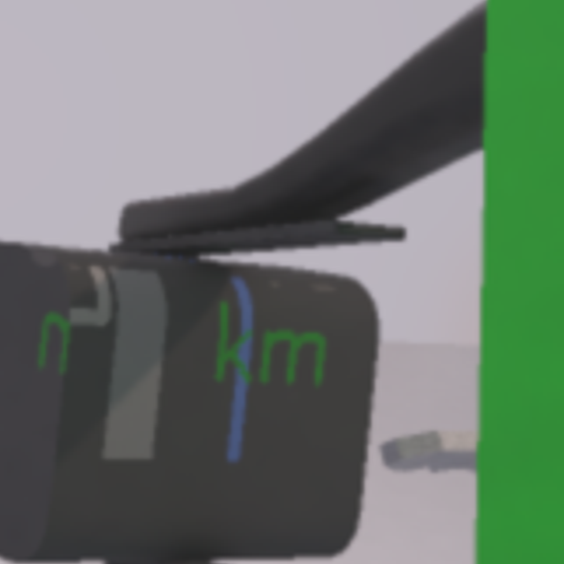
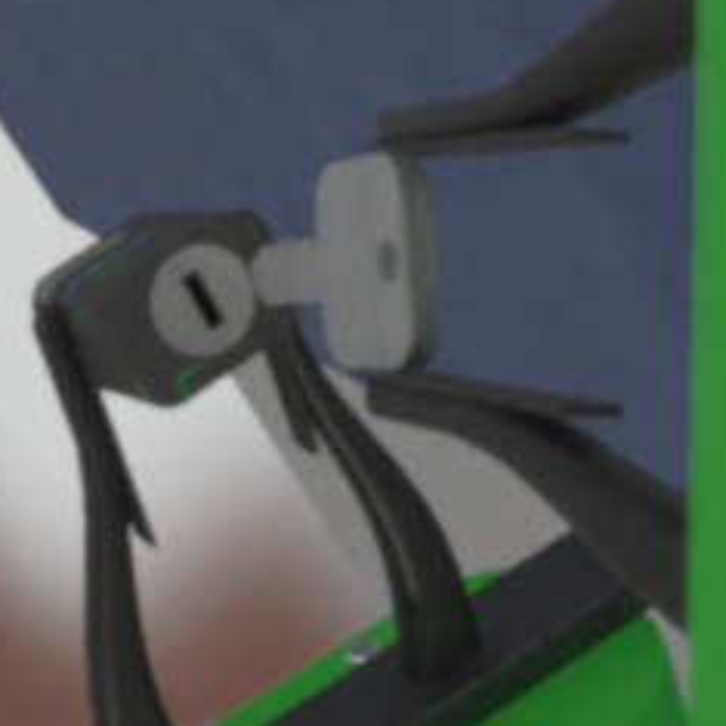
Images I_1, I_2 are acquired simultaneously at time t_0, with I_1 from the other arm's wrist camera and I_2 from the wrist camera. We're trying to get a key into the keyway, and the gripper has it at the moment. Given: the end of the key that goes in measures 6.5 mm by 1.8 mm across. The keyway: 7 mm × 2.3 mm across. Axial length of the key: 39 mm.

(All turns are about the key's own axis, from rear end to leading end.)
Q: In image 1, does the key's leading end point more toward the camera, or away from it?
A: Toward
